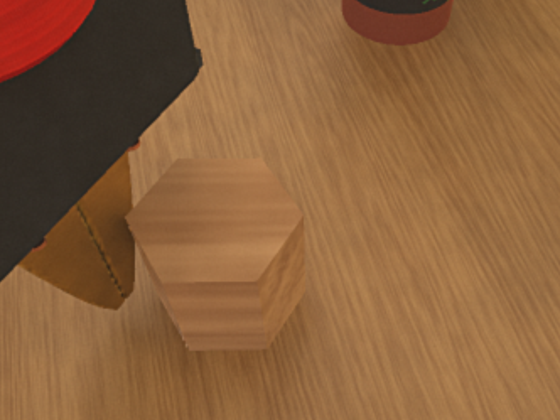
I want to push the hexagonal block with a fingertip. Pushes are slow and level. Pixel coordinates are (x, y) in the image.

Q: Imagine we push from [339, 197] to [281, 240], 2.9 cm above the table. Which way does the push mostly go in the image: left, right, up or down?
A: left

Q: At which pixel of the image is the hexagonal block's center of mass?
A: [223, 257]

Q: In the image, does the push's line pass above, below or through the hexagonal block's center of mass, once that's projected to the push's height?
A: Below it

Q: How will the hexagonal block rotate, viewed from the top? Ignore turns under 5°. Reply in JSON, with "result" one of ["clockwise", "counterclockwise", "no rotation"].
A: {"result": "clockwise"}
